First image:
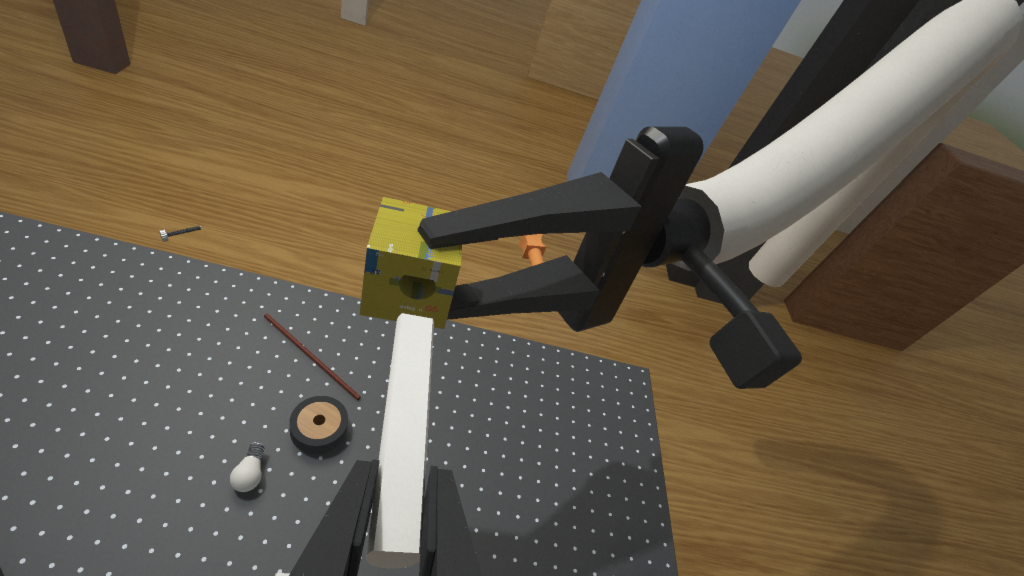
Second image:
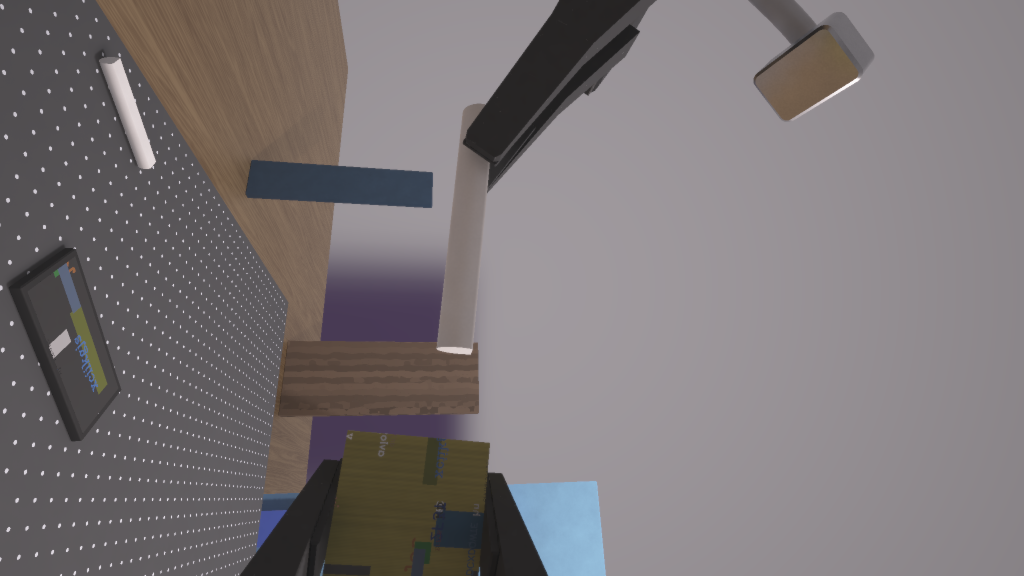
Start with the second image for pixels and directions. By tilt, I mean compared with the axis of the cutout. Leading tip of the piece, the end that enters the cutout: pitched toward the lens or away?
Away

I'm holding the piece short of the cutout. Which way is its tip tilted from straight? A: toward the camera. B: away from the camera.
B

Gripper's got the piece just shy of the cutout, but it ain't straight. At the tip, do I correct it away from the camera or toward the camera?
Toward

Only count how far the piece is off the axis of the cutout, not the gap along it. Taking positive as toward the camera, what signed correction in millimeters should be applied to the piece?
-1 mm

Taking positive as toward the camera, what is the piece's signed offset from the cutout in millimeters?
+1 mm

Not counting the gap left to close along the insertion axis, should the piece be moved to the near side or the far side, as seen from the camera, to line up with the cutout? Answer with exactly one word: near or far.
far

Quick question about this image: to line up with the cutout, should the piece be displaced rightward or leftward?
It should be displaced leftward.

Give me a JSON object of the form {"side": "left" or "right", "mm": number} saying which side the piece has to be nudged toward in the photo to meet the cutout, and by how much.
{"side": "left", "mm": 5}

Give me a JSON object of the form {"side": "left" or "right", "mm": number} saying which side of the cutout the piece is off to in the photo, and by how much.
{"side": "right", "mm": 5}
